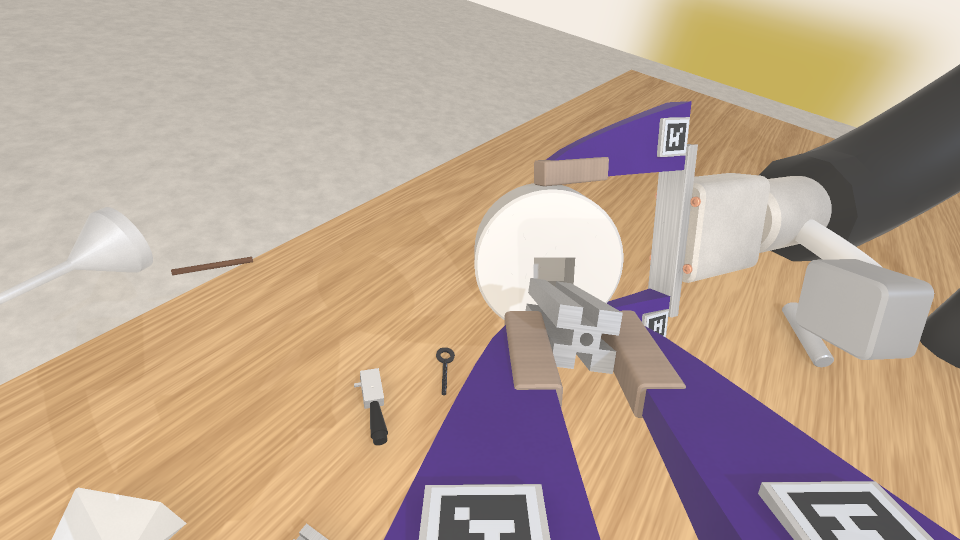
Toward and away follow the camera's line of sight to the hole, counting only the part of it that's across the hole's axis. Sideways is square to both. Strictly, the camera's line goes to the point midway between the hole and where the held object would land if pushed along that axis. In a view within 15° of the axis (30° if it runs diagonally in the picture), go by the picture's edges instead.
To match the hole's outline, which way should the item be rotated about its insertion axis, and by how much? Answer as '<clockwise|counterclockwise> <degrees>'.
counterclockwise 8
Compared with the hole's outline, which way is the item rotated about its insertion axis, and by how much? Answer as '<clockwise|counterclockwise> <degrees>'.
clockwise 8
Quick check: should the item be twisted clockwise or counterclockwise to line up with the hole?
counterclockwise
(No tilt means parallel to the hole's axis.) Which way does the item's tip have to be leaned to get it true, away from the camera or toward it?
Toward
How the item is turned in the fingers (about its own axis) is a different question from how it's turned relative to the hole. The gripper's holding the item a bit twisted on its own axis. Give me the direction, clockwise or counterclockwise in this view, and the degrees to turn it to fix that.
Counterclockwise, 8°
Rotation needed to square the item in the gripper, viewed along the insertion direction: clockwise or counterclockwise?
Counterclockwise
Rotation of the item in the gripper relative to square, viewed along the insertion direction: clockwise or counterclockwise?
Clockwise
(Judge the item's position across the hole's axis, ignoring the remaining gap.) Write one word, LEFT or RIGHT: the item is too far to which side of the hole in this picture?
LEFT
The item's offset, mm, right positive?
-6 mm
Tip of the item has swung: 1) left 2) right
1
